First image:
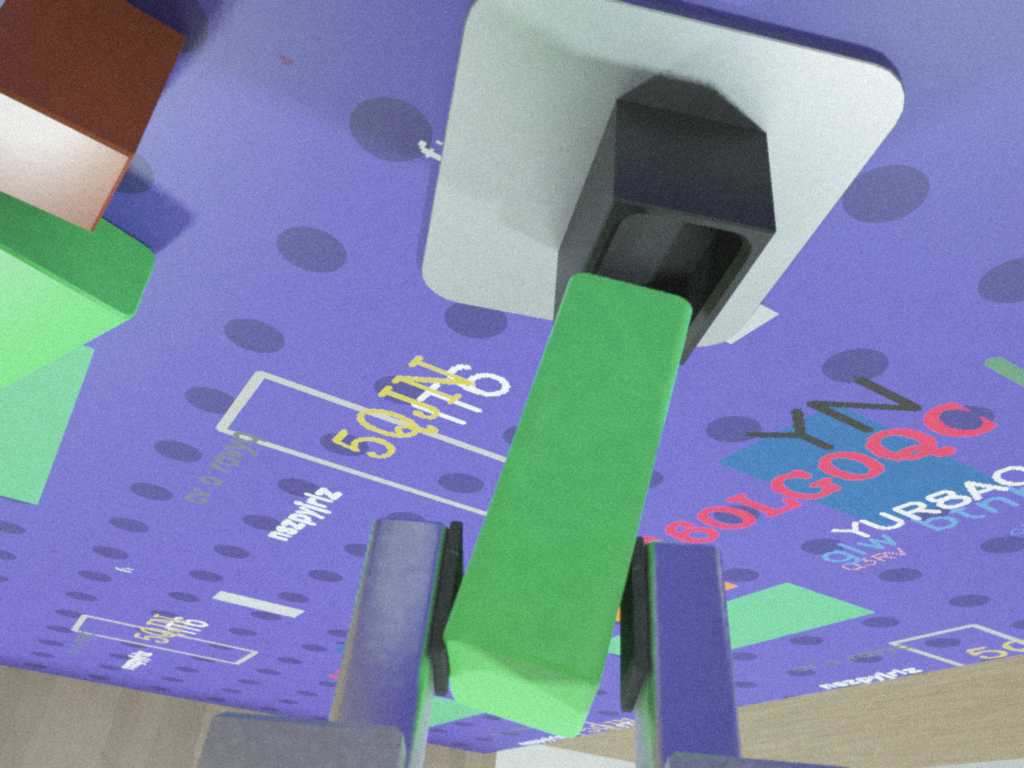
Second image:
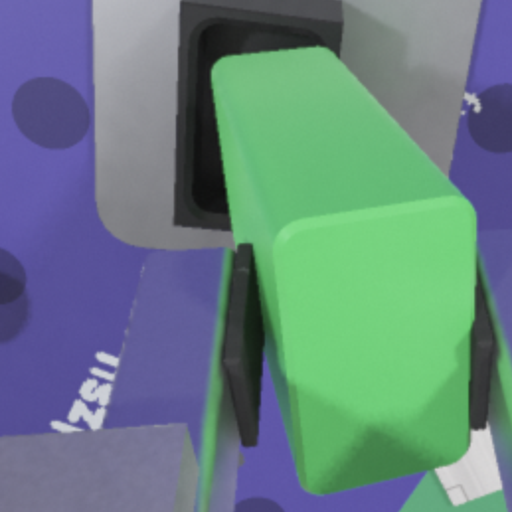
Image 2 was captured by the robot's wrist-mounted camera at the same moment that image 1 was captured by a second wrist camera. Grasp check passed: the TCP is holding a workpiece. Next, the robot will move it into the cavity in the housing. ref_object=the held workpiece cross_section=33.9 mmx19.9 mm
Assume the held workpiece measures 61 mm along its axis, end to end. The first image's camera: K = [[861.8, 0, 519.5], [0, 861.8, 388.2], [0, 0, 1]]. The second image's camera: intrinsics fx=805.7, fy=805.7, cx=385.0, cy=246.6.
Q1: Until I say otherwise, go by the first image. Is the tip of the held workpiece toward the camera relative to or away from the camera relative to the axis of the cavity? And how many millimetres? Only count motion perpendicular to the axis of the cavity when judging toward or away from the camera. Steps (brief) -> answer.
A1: The first image: tip at x=619, y=345, cavity at x=652, y=293
The second image: tip at x=283, y=152, cavity at x=253, y=130
Let g be the gap along the axis, d the offset away from the first image's camera, and s the offset to the right in the first image
s ≈ -5.7 mm
In the first image it looks 8.8 mm out along the axis: 0.79 g + 0.62 d + 0.01 s = 8.8
In the second image it looks 2.2 mm out along the axis: 0.33 g - 0.84 d + 0.44 s = 2.2
Solving: g = 11.9 mm, d = -0.9 mm
Final answer: toward, 0.9 mm

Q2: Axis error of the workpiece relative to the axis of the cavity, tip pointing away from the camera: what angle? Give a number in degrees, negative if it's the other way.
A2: 3

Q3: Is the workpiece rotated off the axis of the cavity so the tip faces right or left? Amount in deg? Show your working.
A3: Tip at x=619, y=345
50 mm back along its center line: x=538, y=618
If it were straight, that would be at x=612, y=636
The difference has a component of 74.1 px left
At about 7.09 px/mm, that's 74.1 / 7.09 = 10.5 mm
Its back end leans asin(10.5 / 50) = 12° that way, so its tip points right
Final answer: right, 12°

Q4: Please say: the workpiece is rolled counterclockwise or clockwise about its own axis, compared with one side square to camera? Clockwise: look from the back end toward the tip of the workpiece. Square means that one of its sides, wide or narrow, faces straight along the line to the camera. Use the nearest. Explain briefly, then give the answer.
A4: Across its tip, its midline runs from x=567, y=332 to x=671, y=359
Square to the camera, that would run from x=568, y=330 to x=671, y=360
So it's rolled about 3° counterclockwise
Final answer: counterclockwise

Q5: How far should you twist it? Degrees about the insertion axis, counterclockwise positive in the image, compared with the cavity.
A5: -10

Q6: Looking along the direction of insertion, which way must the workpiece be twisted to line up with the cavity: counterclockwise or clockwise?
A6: clockwise
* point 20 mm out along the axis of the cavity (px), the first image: x=652, y=388
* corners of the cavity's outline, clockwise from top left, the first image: x=626, y=215, x=750, y=241, x=674, y=356, x=570, y=336
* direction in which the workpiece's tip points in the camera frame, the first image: [0.29, -0.80, 0.53]
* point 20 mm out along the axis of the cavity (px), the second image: x=243, y=170
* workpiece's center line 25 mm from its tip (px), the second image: x=313, y=214
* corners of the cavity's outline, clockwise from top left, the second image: x=197, y=22, x=323, y=38, x=303, y=225, x=190, y=213
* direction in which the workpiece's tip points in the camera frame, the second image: [-0.28, -0.45, 0.85]
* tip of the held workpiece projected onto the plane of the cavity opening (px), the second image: x=286, y=129
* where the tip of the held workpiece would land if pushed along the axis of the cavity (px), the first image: x=620, y=290
